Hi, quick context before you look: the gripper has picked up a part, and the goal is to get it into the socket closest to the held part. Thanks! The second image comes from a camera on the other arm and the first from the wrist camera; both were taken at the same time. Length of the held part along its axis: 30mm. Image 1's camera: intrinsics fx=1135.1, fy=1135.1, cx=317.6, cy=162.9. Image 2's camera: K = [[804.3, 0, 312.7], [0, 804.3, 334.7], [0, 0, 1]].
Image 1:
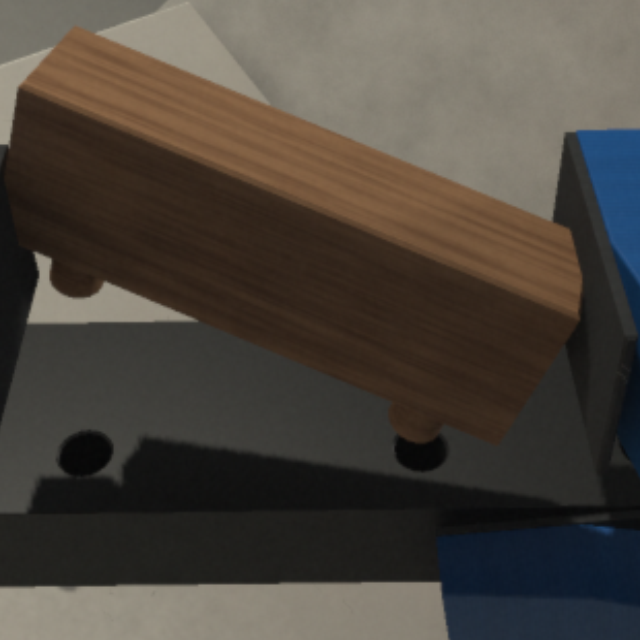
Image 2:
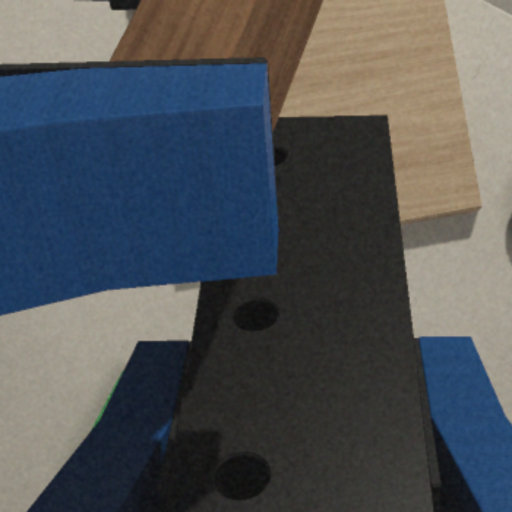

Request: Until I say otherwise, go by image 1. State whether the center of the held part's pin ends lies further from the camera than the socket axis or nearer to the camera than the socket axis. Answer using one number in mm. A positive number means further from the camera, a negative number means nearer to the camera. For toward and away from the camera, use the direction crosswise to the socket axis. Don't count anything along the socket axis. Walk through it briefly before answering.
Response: Image 1: leading end at (243, 351), socket at (252, 450)
Image 2: leading end at (253, 125), socket at (262, 225)
Let g be the gap along the axis, d the offset away from image 1's camera, and s the offset to the right in image 1
s ≈ 0.0 mm
In image 1 it looks 11.1 mm out along the axis: 0.61 g + 0.8 d = 11.1
In image 2 it looks 14.8 mm out along the axis: 0.8 g + 0.01 d - 0.6 s = 14.8
Solving: g = 18.5 mm, d = -0.2 mm
So: -0.2
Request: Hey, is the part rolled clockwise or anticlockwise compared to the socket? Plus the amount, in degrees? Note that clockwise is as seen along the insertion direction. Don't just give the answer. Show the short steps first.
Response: Across its leading end, its midline runs from (52, 271) to (436, 433)
Matched to the socket, that would run from (33, 311) to (439, 389)
So it's rolled about 16° clockwise
So: clockwise, 16°
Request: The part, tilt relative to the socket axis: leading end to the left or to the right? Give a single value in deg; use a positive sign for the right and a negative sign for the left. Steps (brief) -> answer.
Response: Leading end at (243, 351)
20 mm back along its center line: (288, 231)
If it were straight, that would be at (231, 222)
The difference has a component of 56.5 px to the right
At about 9.57 px/mm, that's 56.5 / 9.57 = 5.9 mm
Its back end leans asin(5.9 / 20) = 17° that way, so its leading end points to the left
So: -17
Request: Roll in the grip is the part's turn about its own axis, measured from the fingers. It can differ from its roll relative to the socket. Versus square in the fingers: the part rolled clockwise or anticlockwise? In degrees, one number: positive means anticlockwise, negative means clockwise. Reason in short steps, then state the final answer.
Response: Across its leading end, its midline runs from (52, 271) to (436, 433)
Square in the fingers, that would run from (33, 313) to (439, 387)
So it's rolled about 16° clockwise
So: -16
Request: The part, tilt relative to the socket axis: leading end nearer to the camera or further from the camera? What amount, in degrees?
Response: further, 4°
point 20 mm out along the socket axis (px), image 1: (242, 342)
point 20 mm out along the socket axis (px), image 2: (252, 115)
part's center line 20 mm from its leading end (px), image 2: (235, 14)
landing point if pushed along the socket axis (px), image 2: (262, 225)
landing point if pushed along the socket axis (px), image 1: (252, 450)
